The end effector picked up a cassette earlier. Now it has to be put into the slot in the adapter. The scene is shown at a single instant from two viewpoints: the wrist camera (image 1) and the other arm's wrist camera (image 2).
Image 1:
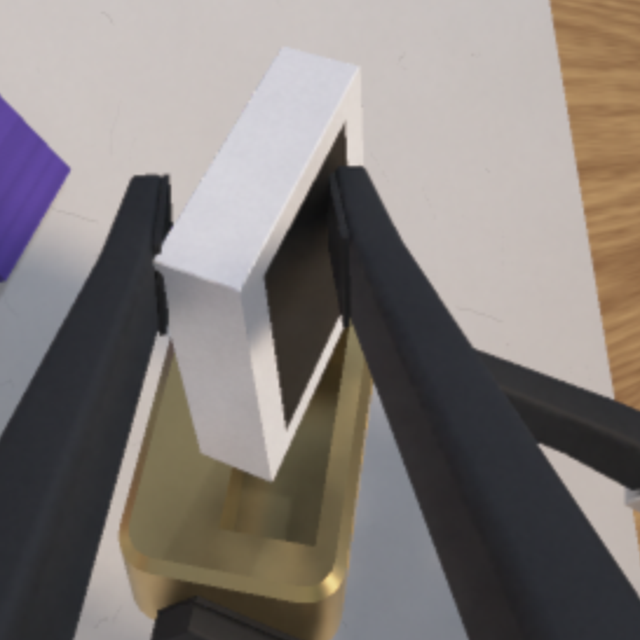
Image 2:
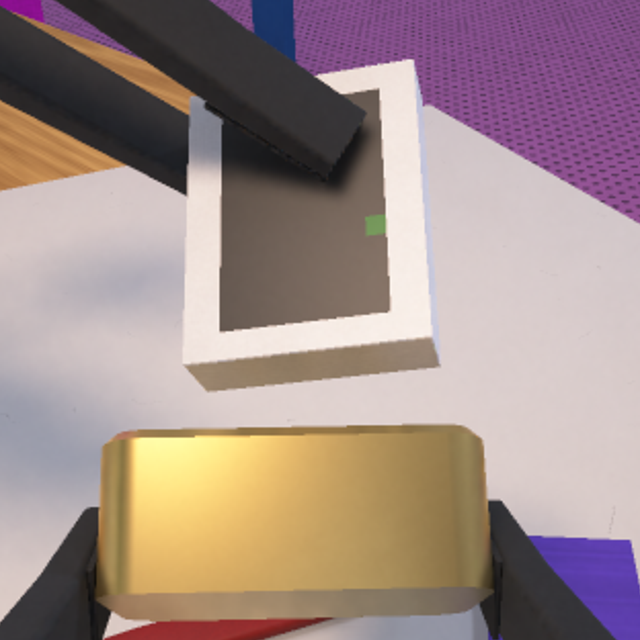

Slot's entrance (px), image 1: [290, 411]
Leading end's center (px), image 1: [288, 359]
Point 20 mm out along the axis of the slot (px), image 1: [289, 350]
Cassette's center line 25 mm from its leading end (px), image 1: [277, 271]
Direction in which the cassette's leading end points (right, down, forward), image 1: [0.09, 0.70, 0.70]
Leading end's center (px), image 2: [312, 366]
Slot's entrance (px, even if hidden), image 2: [300, 446]
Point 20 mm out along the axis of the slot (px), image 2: [298, 325]
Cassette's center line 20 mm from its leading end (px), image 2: [310, 255]
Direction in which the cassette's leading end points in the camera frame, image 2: [0.02, 0.93, -0.37]
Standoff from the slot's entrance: 13.2 mm
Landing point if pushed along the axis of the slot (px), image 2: [314, 447]
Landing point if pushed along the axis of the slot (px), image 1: [288, 399]
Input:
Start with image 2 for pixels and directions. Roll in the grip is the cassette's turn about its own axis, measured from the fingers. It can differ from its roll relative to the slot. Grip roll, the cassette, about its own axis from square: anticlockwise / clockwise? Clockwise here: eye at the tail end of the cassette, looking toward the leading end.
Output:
Clockwise
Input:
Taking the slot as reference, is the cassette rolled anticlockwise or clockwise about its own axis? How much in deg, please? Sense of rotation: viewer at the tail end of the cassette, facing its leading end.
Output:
13.9 degrees clockwise
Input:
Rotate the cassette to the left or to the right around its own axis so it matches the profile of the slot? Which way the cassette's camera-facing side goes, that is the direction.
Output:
Right
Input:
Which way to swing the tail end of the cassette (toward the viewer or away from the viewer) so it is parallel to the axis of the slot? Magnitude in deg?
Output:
3.7 degrees toward
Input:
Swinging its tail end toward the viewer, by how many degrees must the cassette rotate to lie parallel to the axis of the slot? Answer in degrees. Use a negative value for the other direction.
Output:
3.7
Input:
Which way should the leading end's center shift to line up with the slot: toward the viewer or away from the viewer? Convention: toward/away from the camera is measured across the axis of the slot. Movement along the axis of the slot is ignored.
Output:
Toward
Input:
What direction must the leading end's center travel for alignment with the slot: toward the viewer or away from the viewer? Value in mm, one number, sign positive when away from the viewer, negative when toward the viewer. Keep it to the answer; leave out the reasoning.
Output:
-0.6
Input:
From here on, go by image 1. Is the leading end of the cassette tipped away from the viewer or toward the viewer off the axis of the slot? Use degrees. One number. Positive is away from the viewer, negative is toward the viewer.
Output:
-0.9
